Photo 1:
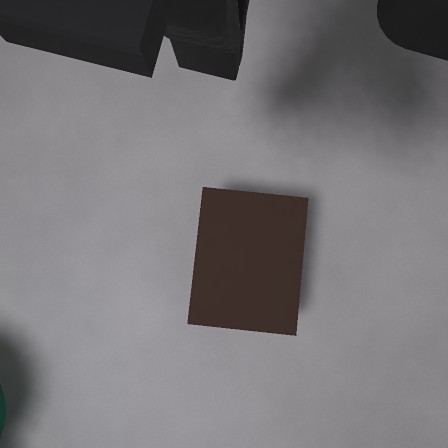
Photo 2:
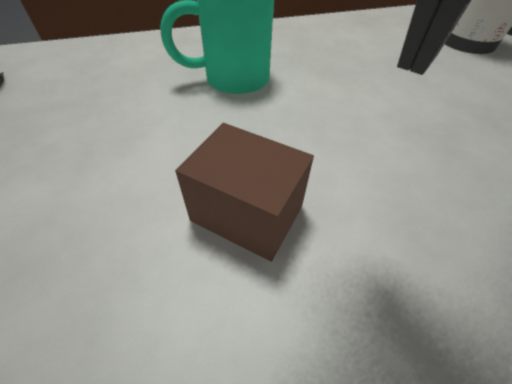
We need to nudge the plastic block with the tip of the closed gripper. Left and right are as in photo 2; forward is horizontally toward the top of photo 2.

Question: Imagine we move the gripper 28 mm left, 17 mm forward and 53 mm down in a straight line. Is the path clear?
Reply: Yes.
